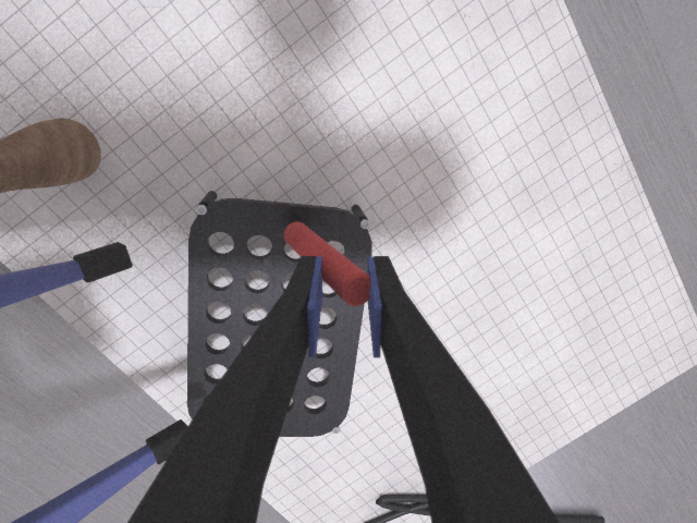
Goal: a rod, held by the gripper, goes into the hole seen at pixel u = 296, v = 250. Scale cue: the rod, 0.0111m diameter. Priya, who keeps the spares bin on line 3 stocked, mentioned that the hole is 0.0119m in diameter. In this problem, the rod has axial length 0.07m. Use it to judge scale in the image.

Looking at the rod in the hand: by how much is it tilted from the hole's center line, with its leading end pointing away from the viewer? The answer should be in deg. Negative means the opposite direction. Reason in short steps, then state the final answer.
Leading end at [295, 233]
50 mm back along its center line: [335, 269]
If it were straight, that would be at [298, 275]
The difference has a component of 1.3 px toward the viewer
At about 2.71 px/mm, that's 1.3 / 2.71 = 0.5 mm
Its rear end leans asin(0.5 / 50) = 1° that way, so its leading end points away from the viewer
So: 1

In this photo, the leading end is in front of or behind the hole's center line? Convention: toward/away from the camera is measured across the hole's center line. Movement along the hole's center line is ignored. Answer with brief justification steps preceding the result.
Leading end at [295, 233], hole at [296, 250]
Gap along the axis ≈ 8.3 mm
Pushed straight in, it lands at [295, 228]
Its miss has a component of 21.9 px toward the viewer
Scale that way ≈ 2.07 px/mm
Offset = 21.9 / 2.07 = 10.6 mm
So: In front

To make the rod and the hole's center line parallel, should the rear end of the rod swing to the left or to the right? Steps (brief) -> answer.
Leading end at [295, 233]
50 mm back along its center line: [335, 269]
If it were straight, that would be at [298, 275]
The difference has a component of 37.8 px to the right
At about 2.91 px/mm, that's 37.8 / 2.91 = 13.0 mm
Its rear end leans asin(13.0 / 50) = 15° that way, so its leading end points to the left
So: Left

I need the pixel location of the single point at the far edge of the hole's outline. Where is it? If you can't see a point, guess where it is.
[297, 262]

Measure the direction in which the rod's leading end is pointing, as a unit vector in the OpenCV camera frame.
[-0.38, -0.30, 0.87]
